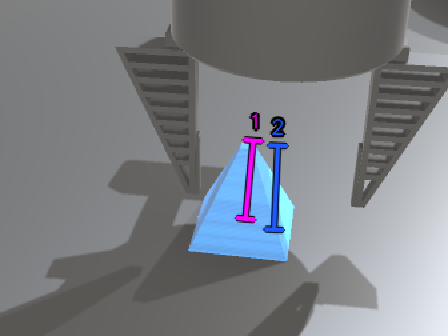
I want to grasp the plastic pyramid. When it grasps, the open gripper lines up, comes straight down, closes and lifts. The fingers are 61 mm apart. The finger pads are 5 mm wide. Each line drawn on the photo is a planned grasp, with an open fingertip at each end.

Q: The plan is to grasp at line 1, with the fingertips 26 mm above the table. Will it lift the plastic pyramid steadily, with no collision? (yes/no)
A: yes
